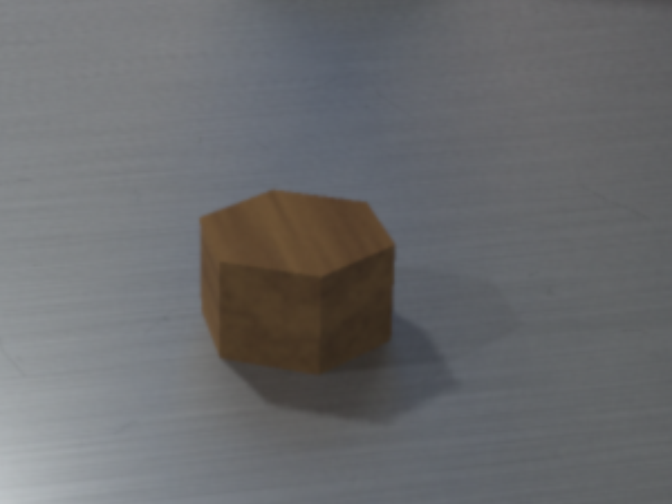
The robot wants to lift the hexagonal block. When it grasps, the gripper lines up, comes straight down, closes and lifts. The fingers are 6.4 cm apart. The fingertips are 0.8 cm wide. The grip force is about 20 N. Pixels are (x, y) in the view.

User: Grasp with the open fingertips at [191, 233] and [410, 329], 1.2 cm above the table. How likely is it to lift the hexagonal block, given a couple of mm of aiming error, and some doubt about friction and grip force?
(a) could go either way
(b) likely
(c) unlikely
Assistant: b
